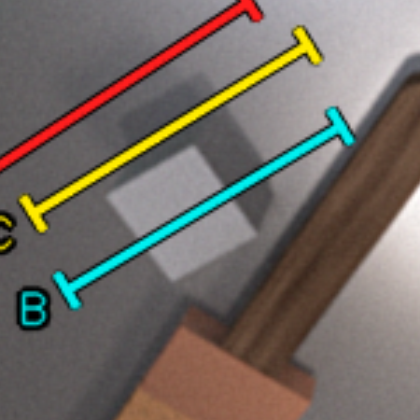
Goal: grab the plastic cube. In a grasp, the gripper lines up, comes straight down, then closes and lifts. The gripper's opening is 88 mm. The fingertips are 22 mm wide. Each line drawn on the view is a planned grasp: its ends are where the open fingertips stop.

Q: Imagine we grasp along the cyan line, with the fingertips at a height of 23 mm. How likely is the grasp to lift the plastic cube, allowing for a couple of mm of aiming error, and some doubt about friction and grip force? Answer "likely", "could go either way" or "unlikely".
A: likely
